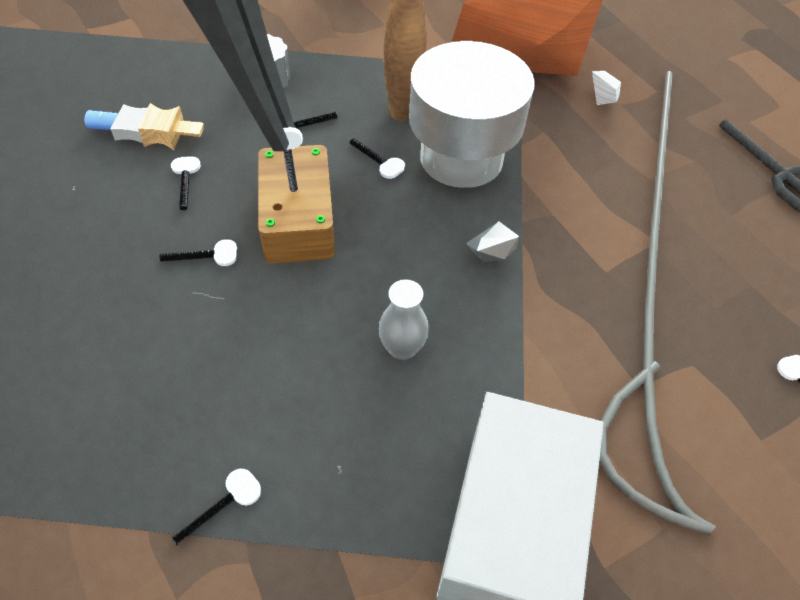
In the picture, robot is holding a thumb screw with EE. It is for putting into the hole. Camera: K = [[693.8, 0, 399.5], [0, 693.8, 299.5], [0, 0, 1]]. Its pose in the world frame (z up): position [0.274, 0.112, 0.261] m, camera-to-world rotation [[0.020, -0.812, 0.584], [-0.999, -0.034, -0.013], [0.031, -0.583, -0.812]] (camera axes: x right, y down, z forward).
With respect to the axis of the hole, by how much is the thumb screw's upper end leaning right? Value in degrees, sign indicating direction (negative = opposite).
-1.5
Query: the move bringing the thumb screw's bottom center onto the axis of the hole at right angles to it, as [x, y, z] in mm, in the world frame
[-9.9, 6.7, 0.0]
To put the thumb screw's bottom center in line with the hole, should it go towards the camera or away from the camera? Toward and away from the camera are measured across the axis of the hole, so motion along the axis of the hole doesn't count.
towards
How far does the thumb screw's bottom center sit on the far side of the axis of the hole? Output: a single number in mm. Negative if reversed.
8.2
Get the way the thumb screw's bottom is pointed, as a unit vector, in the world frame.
[0.00, -0.03, -1.00]
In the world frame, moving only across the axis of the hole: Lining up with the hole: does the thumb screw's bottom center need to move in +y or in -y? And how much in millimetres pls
6.7 mm +y
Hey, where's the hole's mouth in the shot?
(277, 206)
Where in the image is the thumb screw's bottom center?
(293, 189)
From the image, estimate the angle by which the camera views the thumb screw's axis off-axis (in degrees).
45.4
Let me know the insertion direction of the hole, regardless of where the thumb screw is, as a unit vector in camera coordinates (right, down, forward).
[-0.03, 0.58, 0.81]
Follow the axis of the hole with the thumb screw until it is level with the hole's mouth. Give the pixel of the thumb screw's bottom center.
(294, 191)
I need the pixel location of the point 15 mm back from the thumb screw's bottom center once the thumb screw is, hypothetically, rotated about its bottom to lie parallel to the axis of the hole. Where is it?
(290, 165)
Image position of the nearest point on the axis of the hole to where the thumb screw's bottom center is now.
(277, 204)
